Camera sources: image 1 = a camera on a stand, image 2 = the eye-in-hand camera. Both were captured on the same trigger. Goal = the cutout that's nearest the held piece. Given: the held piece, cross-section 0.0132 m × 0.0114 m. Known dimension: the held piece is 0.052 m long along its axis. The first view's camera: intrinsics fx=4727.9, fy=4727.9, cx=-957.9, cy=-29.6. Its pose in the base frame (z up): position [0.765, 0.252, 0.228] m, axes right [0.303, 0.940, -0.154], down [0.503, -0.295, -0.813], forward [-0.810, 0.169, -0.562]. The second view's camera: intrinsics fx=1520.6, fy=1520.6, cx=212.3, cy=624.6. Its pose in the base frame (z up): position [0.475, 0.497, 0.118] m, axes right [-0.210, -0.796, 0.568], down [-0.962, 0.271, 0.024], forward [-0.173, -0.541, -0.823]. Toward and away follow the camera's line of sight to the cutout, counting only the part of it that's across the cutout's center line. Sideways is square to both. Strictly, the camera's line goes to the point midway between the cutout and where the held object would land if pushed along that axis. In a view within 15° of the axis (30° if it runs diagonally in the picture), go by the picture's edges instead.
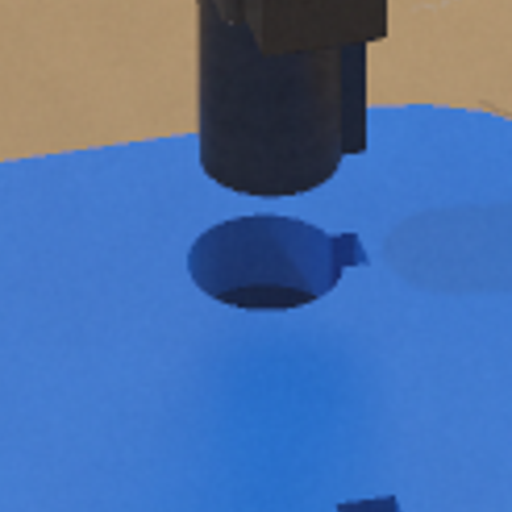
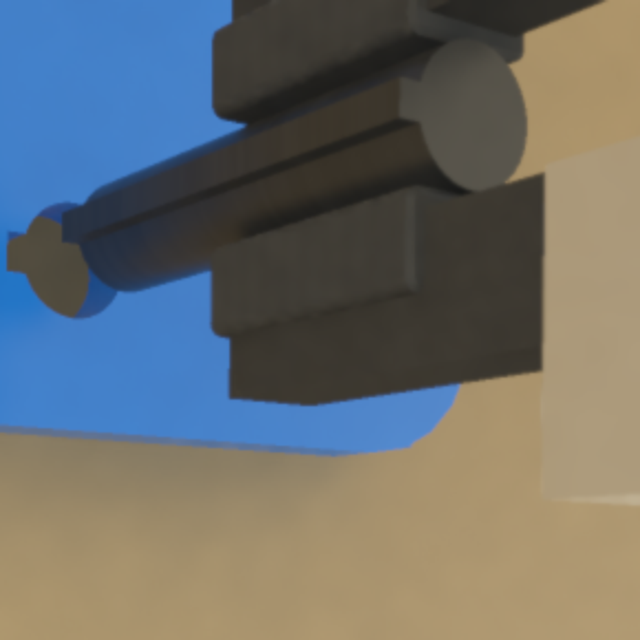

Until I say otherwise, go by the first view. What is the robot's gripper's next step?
It's lined up and straight, so push it straight in.
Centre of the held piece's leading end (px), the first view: [269, 154]
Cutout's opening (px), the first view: [265, 262]
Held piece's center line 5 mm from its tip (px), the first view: [269, 106]
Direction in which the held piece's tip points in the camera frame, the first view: [0.15, 0.82, 0.56]
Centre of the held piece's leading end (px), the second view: [125, 237]
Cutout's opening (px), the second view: [73, 260]
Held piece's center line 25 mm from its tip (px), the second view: [267, 187]
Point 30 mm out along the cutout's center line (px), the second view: [230, 205]
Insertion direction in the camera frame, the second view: [-0.57, -0.02, 0.82]
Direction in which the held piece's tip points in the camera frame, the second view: [-0.56, -0.03, 0.83]
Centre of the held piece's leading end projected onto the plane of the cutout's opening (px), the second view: [70, 256]
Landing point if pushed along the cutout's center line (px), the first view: [271, 264]
